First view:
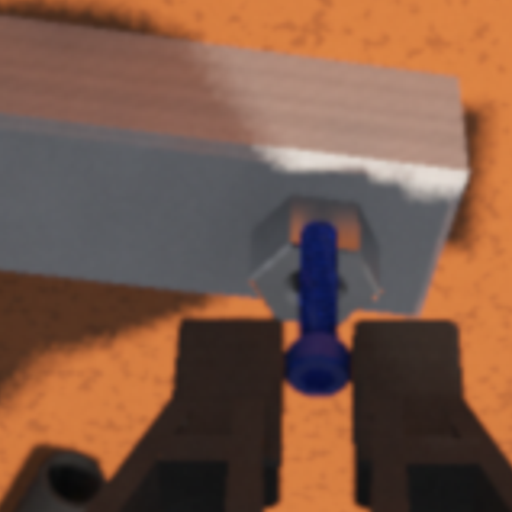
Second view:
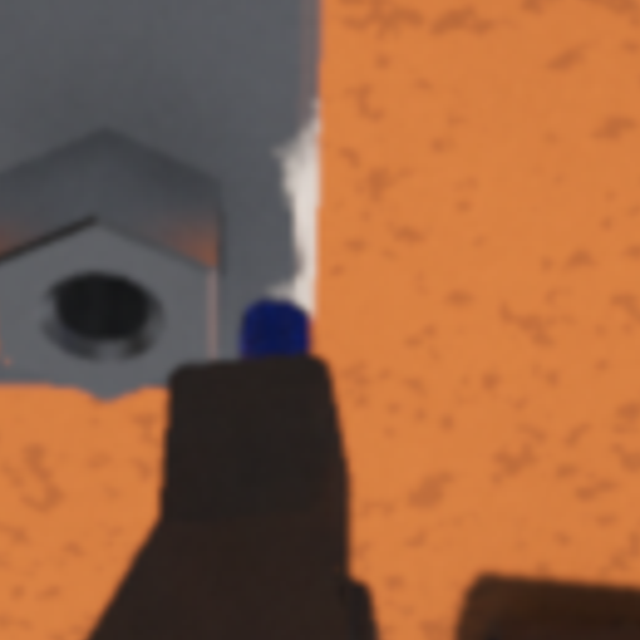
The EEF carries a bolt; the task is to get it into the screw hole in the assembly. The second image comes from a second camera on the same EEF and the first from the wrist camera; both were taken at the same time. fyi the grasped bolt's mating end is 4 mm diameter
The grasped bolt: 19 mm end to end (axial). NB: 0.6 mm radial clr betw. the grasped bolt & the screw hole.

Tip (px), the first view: (319, 232)
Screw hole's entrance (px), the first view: (315, 288)
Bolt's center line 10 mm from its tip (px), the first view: (318, 305)
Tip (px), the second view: (276, 321)
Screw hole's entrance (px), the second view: (101, 317)
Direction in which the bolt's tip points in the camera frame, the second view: [-0.03, -0.71, 0.71]
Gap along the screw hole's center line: 1 mm
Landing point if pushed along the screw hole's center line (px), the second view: (276, 307)
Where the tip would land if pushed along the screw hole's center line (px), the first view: (319, 225)

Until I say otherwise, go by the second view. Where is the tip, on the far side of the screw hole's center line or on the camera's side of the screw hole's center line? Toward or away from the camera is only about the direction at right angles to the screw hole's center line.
Camera's side

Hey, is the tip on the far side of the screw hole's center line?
No

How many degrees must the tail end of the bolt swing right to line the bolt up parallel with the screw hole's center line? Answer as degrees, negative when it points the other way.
-1

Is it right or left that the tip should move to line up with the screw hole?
Left

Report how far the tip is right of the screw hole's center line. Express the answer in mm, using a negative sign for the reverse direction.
+9
